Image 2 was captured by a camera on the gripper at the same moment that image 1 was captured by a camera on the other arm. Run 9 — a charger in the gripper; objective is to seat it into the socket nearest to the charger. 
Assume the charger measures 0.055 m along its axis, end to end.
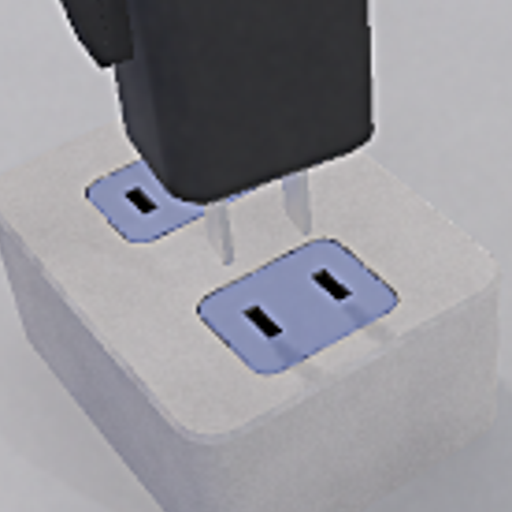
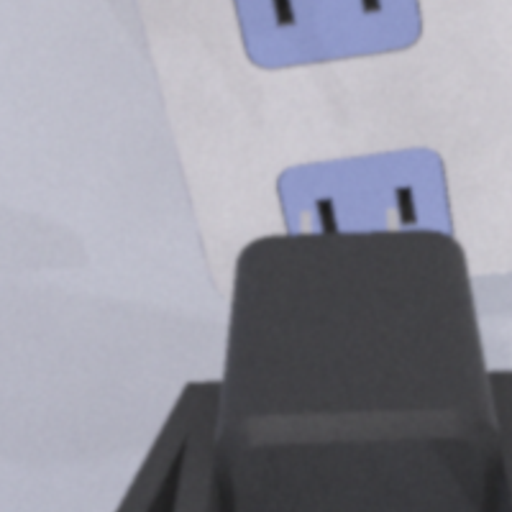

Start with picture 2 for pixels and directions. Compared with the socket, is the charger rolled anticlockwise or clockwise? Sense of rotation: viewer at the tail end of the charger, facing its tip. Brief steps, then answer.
Across its tip, its midline runs from (301, 228) to (396, 224)
Matched to the socket, that would run from (302, 233) to (396, 219)
So it's rolled about 8° clockwise
Final answer: Clockwise
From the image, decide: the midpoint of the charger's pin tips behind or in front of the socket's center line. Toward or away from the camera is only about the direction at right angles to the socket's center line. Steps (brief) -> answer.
Picture 2: tip at (349, 226), socket at (366, 212)
Picture 1: tip at (260, 239), socket at (297, 302)
Let g be the gap along the axis, d the offset away from picture 2's camera, and s the offset to the right in picture 2
s ≈ -2.7 mm
In picture 2 it looks 2.0 mm out along the axis: 0.57 g + 0.82 d + 0.01 s = 2.0
In picture 1 it looks 10.1 mm out along the axis: 0.73 g - 0.63 d + 0.26 s = 10.1
Solving: g = 10.6 mm, d = -4.9 mm
Final answer: In front
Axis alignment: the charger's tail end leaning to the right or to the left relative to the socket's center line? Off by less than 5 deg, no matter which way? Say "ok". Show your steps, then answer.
Tip at (349, 226)
50 mm back along its center line: (358, 482)
If it were straight, that would be at (354, 490)
The difference has a component of 3.8 px to the right
At about 8.98 px/mm, that's 3.8 / 8.98 = 0.4 mm
Its tail end leans asin(0.4 / 50) = 0° that way
Final answer: ok
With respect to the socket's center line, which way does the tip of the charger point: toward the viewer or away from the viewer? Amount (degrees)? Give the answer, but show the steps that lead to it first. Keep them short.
Tip at (349, 226)
50 mm back along its center line: (358, 482)
If it were straight, that would be at (354, 490)
The difference has a component of 7.1 px toward the viewer
At about 6.48 px/mm, that's 7.1 / 6.48 = 1.1 mm
Its tail end leans asin(1.1 / 50) = 1° that way, so its tip points away from the viewer
Final answer: 1 deg away
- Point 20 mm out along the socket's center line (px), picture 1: (286, 201)
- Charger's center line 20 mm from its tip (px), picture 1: (247, 128)
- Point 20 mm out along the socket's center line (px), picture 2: (370, 292)
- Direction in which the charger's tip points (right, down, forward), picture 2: [-0.03, -0.44, 0.90]
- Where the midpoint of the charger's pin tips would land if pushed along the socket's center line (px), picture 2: (348, 187)
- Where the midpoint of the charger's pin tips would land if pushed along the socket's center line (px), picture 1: (267, 290)
